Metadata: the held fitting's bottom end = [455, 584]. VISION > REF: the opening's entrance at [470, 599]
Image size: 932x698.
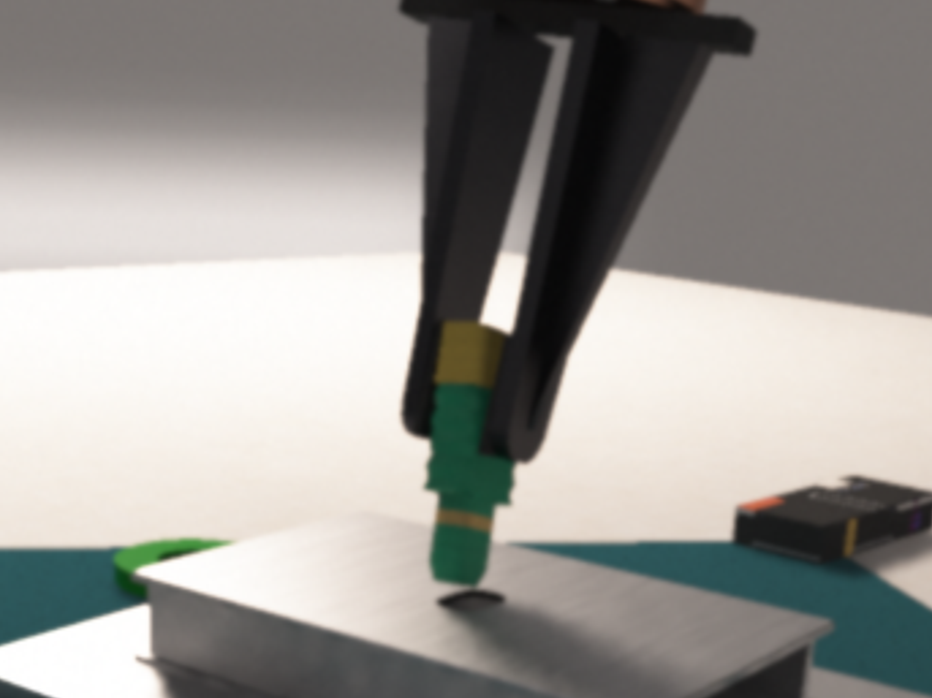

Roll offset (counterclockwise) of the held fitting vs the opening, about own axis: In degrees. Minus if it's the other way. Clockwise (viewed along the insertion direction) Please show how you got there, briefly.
Across its bottom, its midline runs from [441, 582] to [469, 586]
Matched to the opening, that would run from [442, 582] to [468, 586]
So it's rolled about 1° counterclockwise
=> 1

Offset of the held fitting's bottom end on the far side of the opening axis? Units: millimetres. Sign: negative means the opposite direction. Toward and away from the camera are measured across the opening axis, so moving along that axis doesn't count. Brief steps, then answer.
Bottom at [455, 584], opening at [470, 599]
Gap along the axis ≈ 2.8 mm
Pushed straight in, it lands at [454, 595]
Its miss has a component of 3.4 px farther from the camera
Scale that way ≈ 1.22 px/mm
Offset = 3.4 / 1.22 = 2.8 mm
=> 2.8

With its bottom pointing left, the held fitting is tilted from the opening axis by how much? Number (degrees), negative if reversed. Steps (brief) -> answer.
Bottom at [455, 584]
50 mm back along its center line: [485, 375]
If it were straight, that would be at [467, 374]
The difference has a component of 17.5 px right
At about 4.3 px/mm, that's 17.5 / 4.3 = 4.1 mm
Its back end leans asin(4.1 / 50) = 5° that way, so its bottom points left
=> 5

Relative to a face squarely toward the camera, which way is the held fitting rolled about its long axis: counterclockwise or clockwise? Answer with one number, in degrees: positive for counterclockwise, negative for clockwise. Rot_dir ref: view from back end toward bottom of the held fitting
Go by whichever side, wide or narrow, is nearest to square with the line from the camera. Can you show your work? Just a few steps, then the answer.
Across its bottom, its midline runs from [441, 582] to [469, 586]
Square to the camera, that would run from [439, 582] to [471, 586]
So it's rolled about 33° clockwise
=> -33

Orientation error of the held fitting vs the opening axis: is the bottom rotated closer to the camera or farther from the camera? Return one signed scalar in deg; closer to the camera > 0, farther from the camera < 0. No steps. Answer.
19

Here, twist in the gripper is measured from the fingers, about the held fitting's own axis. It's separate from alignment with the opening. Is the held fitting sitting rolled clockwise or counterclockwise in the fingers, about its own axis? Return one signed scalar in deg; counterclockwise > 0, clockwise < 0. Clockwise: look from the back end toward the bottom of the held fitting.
-2
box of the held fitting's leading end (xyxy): [433, 580, 476, 587]
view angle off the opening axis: 73°
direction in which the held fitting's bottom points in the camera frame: [-0.14, 0.99, 0.02]
